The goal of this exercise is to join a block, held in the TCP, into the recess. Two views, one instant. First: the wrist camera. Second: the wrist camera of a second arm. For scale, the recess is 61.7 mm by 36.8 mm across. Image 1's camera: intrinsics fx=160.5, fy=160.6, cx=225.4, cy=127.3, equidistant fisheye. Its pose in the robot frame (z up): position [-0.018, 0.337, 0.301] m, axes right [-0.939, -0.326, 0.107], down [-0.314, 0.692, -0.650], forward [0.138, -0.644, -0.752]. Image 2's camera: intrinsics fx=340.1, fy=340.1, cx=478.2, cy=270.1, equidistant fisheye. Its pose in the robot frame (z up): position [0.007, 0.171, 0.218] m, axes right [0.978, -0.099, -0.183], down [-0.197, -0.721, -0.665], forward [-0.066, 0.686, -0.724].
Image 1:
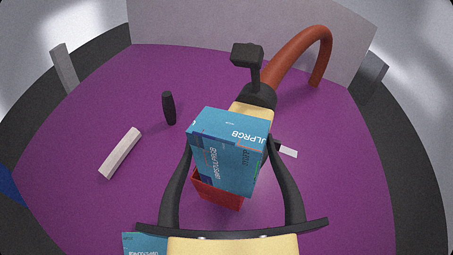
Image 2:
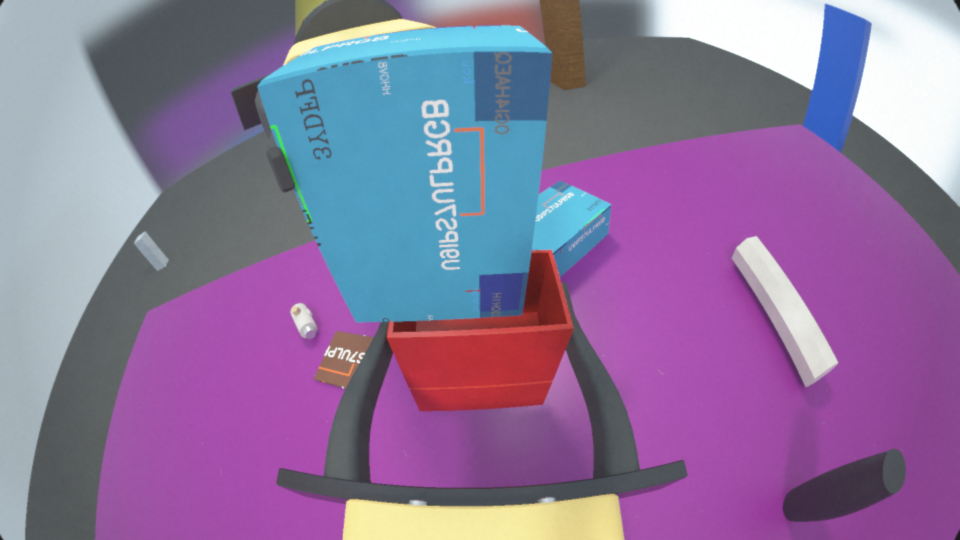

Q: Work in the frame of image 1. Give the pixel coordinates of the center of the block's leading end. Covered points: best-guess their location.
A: (230, 178)
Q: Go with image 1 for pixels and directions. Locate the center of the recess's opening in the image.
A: (220, 173)
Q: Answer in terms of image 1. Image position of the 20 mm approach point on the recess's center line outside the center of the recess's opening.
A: (218, 165)
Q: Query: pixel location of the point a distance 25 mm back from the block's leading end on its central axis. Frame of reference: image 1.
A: (230, 167)
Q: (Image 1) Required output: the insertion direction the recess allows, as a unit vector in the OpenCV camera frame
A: [0.06, 0.70, 0.72]
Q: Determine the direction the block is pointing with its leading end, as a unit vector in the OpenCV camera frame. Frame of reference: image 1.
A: [0.04, 0.72, 0.70]
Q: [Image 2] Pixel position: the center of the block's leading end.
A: (438, 283)
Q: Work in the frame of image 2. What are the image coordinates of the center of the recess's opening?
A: (477, 288)
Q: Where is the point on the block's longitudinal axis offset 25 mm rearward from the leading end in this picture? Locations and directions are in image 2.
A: (430, 234)
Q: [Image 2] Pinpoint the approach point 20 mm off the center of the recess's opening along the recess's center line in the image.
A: (477, 250)
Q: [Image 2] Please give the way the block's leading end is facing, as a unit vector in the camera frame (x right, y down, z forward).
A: [0.02, 0.66, 0.75]
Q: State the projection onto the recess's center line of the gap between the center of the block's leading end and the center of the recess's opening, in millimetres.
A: 1 mm
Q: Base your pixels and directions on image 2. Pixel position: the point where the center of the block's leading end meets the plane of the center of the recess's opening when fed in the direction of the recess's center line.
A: (438, 284)
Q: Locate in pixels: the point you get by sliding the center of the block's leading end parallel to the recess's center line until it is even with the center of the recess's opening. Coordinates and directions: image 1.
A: (230, 179)
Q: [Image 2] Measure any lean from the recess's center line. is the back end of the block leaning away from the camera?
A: no
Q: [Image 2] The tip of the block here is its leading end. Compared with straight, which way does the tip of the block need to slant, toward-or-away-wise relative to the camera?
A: Toward the camera
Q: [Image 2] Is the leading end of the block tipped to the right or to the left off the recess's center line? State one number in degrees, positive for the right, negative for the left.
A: +1
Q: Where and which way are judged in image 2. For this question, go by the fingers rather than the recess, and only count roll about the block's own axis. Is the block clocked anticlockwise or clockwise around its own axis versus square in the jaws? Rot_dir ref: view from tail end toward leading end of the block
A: Clockwise
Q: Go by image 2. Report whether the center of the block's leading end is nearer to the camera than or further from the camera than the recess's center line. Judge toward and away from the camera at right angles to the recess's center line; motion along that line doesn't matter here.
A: Further
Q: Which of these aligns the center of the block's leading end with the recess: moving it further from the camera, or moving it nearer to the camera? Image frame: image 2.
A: Nearer
